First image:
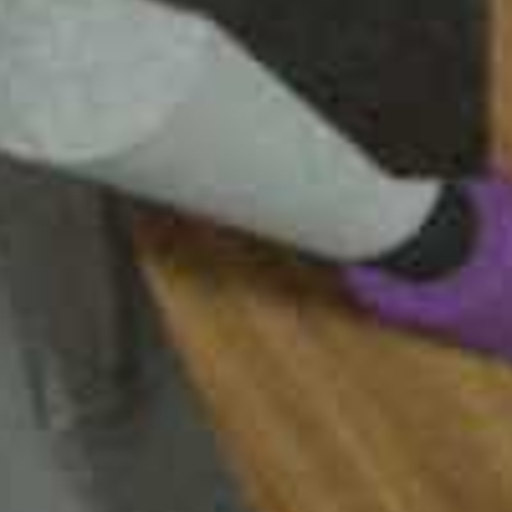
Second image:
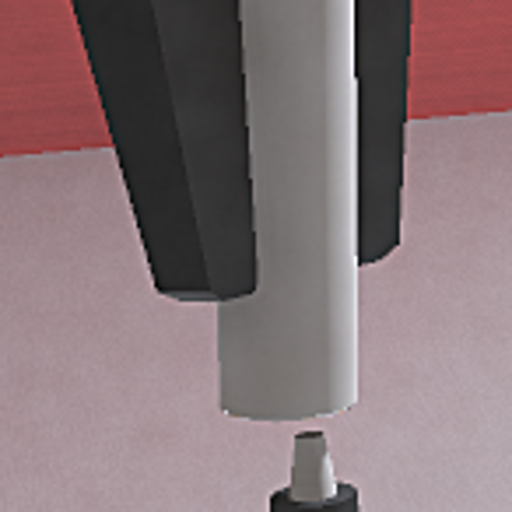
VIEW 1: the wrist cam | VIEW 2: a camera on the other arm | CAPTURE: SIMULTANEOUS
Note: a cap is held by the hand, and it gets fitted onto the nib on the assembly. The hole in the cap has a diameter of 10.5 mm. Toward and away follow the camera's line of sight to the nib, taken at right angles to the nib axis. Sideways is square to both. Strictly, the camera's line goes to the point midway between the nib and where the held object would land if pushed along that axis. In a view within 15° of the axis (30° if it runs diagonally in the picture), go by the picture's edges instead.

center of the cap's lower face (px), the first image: x=349, y=166
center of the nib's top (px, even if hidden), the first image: x=371, y=197
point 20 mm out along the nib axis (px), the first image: x=280, y=145
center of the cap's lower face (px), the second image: x=288, y=404
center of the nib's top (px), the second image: x=309, y=435
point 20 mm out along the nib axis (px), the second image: x=298, y=229
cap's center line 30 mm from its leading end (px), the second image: x=285, y=94
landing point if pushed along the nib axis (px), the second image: x=290, y=435
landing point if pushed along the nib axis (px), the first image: x=361, y=173

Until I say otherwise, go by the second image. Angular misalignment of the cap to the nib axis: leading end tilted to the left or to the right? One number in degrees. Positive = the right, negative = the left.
-3

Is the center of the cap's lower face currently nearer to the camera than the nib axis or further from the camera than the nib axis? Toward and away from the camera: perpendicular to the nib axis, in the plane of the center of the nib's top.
further

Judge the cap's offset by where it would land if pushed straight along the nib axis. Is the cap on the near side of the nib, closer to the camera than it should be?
No

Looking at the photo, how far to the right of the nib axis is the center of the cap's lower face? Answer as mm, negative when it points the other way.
-1.8

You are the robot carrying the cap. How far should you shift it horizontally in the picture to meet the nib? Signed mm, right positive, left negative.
+1.8 mm

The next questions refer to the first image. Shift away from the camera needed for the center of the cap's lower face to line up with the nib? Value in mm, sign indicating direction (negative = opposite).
-1.6

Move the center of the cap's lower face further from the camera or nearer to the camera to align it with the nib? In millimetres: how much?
nearer, 1.6 mm

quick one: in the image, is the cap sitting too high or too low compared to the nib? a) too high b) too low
a

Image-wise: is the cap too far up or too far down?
Too far up
